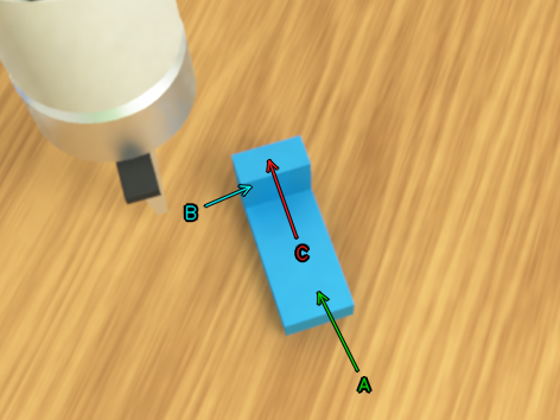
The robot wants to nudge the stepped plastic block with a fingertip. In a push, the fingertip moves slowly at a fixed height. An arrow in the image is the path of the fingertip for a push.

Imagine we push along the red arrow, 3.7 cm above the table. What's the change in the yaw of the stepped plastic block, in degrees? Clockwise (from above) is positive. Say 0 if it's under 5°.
0
